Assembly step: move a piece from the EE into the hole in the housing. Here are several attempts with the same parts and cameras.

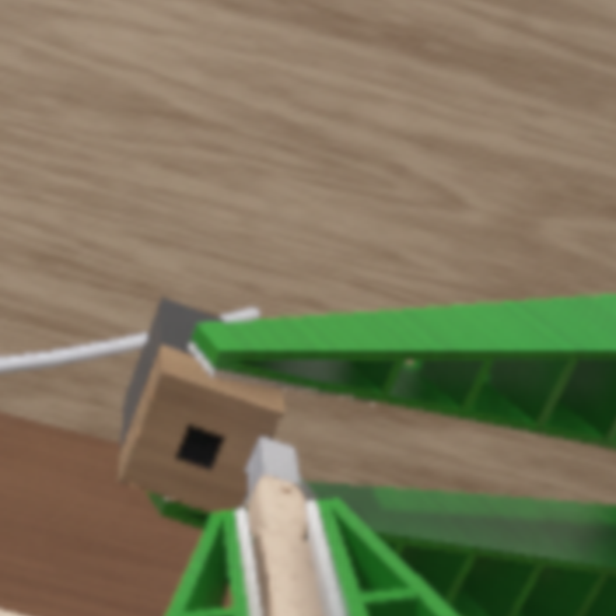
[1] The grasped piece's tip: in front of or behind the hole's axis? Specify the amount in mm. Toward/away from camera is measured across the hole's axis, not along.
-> 2.9 mm behind
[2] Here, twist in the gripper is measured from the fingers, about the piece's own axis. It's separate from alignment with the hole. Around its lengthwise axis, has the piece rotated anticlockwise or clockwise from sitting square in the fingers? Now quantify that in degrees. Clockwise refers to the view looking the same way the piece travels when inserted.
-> 26° clockwise
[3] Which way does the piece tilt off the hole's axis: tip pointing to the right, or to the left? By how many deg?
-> 1° right
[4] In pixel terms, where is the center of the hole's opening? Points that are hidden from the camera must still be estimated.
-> (200, 447)

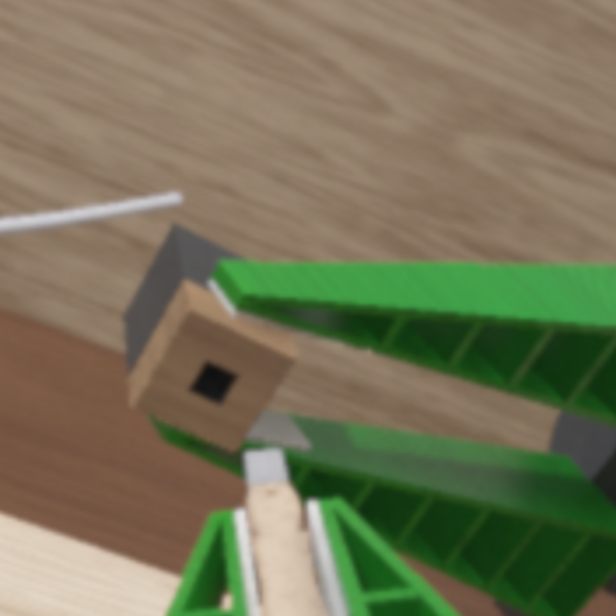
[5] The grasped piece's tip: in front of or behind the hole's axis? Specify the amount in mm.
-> 7.5 mm behind
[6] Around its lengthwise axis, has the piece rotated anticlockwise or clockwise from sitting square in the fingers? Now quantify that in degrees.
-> 0°
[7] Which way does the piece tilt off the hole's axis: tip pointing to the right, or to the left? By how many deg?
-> 1° right
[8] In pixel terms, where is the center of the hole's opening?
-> (213, 383)

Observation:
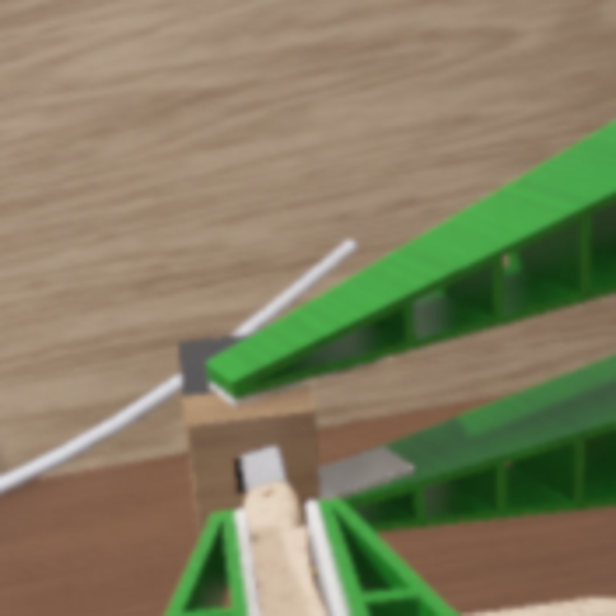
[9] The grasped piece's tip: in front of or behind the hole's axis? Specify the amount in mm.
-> 1.4 mm in front
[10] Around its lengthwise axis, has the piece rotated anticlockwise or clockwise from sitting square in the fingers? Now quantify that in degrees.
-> 11° anticlockwise
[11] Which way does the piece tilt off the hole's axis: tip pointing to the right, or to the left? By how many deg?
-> 0°
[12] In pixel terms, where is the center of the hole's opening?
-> (255, 474)

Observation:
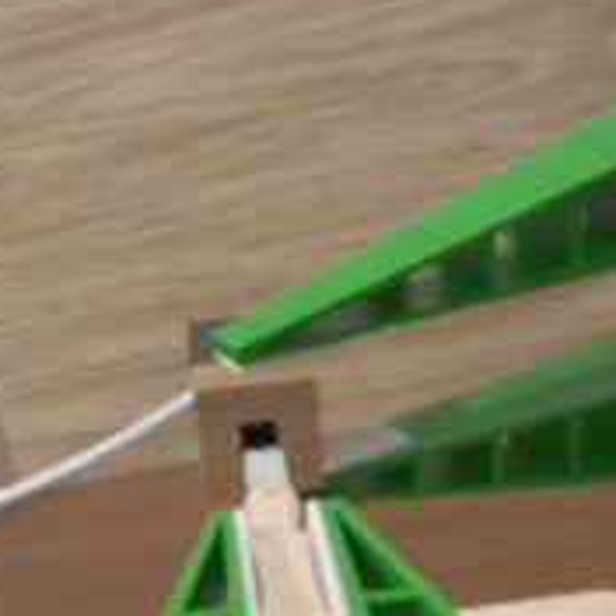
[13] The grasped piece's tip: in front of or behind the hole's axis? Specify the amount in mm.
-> 0.0 mm
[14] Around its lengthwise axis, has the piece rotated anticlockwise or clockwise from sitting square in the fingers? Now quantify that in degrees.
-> 0°
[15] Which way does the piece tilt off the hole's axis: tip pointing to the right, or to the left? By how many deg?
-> 0°
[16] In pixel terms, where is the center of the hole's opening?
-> (258, 439)

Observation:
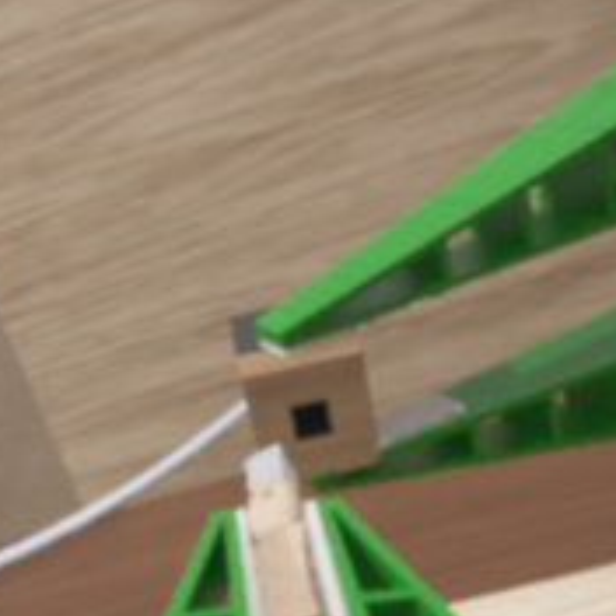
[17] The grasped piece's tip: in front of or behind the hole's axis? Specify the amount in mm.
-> 0.4 mm behind
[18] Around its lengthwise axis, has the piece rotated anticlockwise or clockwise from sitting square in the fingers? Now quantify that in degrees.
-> 23° anticlockwise
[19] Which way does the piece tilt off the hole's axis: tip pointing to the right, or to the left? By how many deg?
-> 1° right
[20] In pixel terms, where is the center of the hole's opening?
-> (311, 420)

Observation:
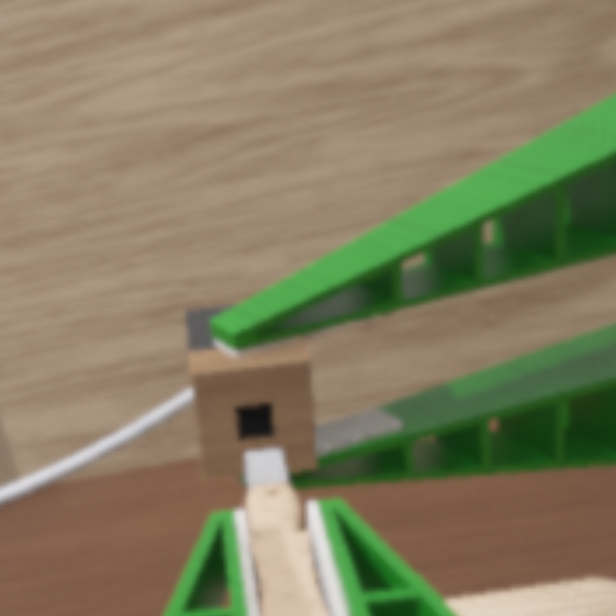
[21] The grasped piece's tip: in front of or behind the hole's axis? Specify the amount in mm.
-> 0.2 mm in front
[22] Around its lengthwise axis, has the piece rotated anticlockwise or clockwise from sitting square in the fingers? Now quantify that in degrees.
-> 0°
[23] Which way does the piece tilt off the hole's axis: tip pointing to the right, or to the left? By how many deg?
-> 0°
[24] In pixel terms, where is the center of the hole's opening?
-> (254, 421)

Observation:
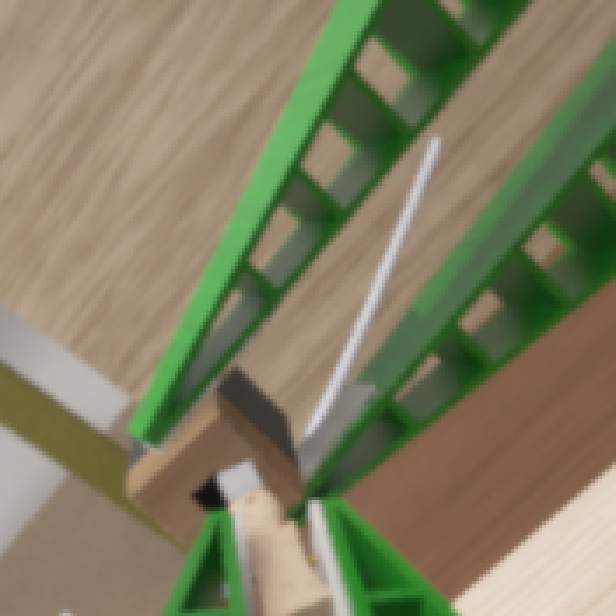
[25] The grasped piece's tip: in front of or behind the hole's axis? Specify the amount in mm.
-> 2.4 mm in front
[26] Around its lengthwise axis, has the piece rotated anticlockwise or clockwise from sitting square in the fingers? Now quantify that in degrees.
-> 18° anticlockwise
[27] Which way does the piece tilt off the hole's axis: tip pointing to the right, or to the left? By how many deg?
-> 6° left
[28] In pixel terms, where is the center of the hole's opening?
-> (216, 496)

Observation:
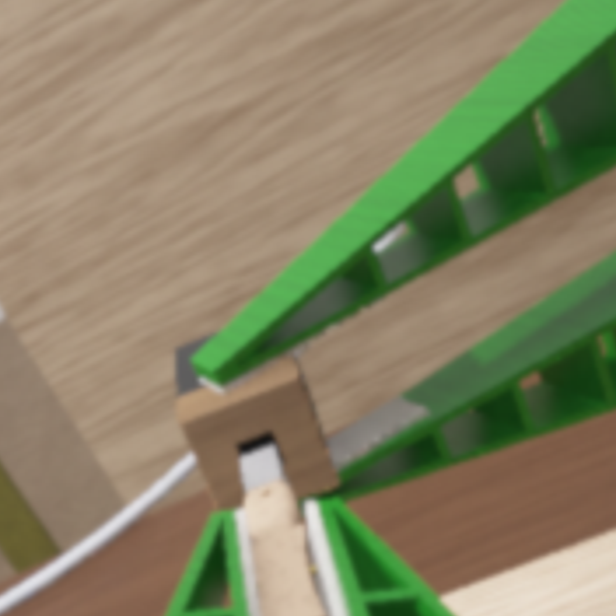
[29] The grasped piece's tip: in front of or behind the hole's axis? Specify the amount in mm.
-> 0.3 mm behind
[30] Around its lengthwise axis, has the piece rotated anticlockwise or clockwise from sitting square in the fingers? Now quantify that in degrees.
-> 16° anticlockwise
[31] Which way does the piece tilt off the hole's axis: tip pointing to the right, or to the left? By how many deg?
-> 0°
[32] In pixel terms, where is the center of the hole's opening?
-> (260, 454)
